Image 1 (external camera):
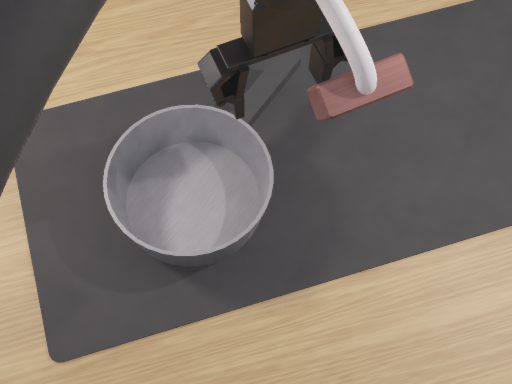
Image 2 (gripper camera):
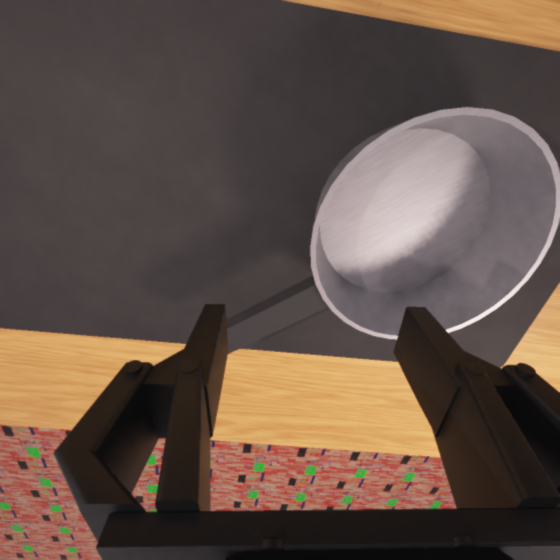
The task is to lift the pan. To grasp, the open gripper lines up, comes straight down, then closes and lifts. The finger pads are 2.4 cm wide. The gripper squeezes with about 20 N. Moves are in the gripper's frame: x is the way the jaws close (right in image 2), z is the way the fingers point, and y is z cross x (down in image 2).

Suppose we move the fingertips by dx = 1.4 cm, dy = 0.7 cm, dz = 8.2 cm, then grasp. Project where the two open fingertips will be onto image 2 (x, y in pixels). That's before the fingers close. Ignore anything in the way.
(265, 255) and (372, 258)

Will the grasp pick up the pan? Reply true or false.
false

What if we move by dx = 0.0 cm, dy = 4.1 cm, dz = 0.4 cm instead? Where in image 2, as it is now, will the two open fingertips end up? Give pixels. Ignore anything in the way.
(232, 390) and (377, 391)

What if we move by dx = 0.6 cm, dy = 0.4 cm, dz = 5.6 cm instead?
(250, 271) and (372, 273)
